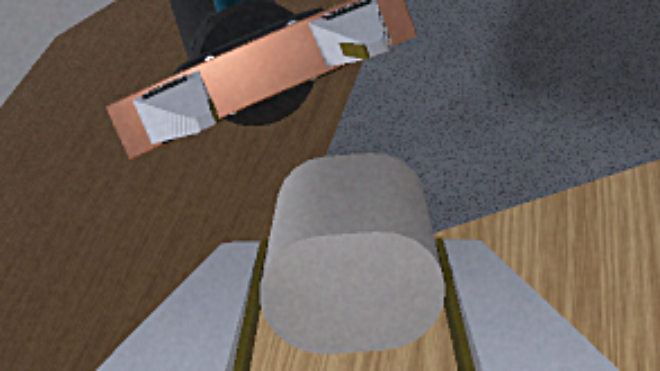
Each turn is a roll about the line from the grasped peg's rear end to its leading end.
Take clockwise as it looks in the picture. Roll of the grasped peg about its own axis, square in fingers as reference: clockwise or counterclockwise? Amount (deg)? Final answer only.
3.9° counterclockwise
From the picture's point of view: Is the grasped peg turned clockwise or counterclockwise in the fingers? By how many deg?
3.9° counterclockwise
